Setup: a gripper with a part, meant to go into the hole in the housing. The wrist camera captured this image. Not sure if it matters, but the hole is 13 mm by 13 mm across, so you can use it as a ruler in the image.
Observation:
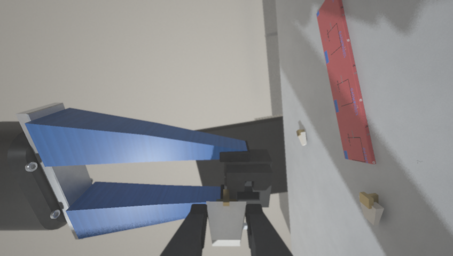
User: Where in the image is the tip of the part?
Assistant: (226, 196)
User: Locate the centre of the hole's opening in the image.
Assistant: (248, 191)
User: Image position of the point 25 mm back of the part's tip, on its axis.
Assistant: (226, 238)
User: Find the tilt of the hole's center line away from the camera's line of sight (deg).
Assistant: 43 degrees
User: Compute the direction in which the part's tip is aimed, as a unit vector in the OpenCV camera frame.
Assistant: [0.00, -0.38, 0.92]
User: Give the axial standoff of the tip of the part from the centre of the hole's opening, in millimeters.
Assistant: 1 mm
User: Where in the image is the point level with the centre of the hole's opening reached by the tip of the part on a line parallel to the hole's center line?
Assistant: (226, 195)
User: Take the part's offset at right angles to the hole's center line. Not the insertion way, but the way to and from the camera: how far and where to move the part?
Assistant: 2 mm closer to the camera
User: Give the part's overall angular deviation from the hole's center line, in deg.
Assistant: 0 degrees
